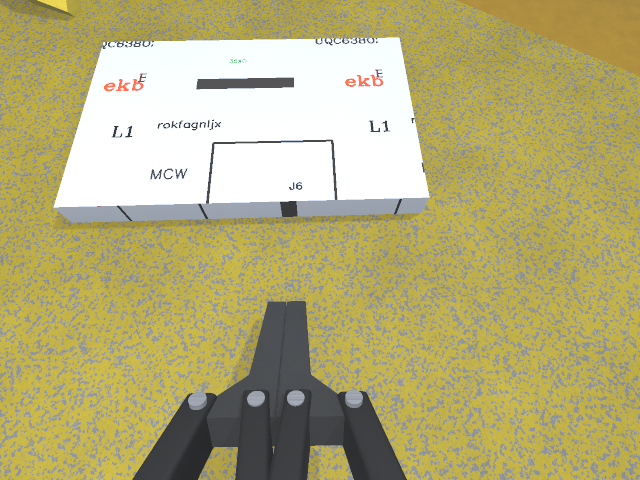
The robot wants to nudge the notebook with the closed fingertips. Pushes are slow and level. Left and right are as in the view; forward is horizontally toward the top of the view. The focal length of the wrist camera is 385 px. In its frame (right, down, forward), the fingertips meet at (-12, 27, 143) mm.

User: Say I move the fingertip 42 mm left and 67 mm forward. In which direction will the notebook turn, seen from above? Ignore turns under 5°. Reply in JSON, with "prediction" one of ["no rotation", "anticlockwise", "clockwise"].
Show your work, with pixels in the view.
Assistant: The push goes from (287, 314) to (198, 165).
In the view, it goes mostly up.
The center of mass is at (251, 121).
The push's line passes left of the center of mass.
Pushing up, left of the center of mass, turns it clockwise.
Answer: {"prediction": "clockwise"}
